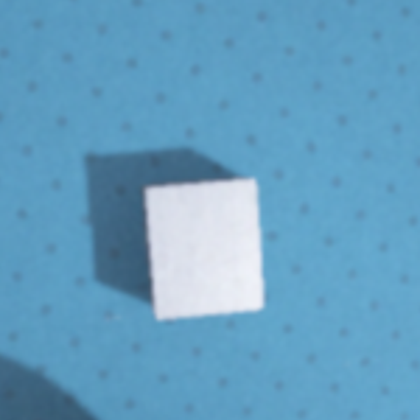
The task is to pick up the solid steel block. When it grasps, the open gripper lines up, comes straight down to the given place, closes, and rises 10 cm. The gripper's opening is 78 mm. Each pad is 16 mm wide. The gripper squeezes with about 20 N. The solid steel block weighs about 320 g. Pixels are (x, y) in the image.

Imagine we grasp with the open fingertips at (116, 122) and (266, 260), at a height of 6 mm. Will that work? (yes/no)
no
